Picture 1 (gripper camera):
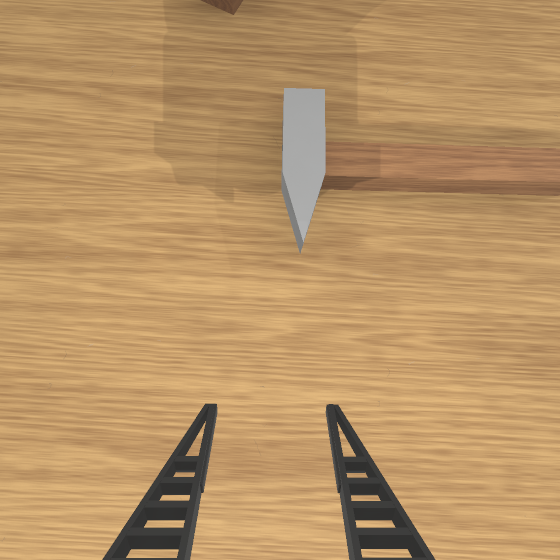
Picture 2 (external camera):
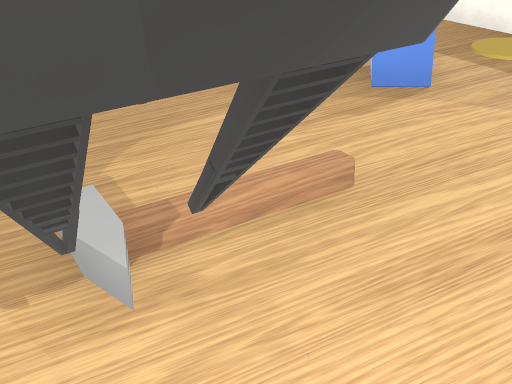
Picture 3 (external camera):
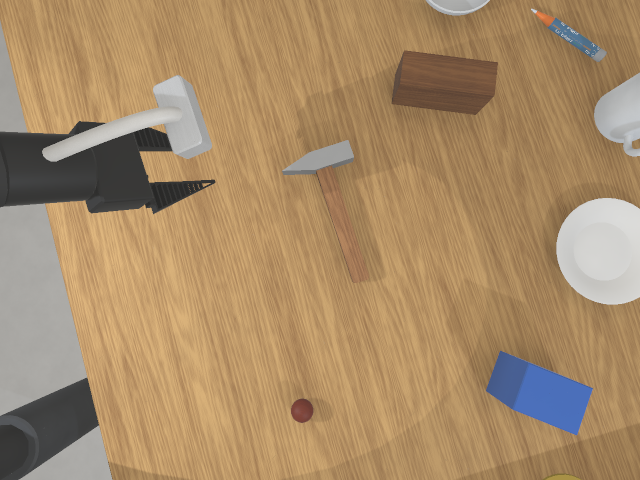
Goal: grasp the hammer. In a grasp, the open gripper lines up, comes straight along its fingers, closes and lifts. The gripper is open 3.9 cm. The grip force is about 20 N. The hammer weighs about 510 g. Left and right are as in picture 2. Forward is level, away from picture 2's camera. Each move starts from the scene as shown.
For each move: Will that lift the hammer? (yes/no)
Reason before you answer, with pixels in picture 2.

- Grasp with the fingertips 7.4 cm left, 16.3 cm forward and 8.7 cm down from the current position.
Open fingertips: (52, 225) and (113, 207)
Their height above the table: 1.2 cm
Way in: clear.
The fingers overlap it by 2.2 cm from their tips.
Width at the pads: 2.6 cm
Once gripped, the pads press on it head-on.
Weight: about 510 g
Center of mass: (110, 232)
The pads can hold that.
Answer: yes

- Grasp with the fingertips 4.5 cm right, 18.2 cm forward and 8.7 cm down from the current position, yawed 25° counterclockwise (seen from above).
Open fingertips: (253, 209) and (285, 185)
Their height above the table: 1.1 cm
Way in: a finger hits the hammer at (300, 175).
Answer: no
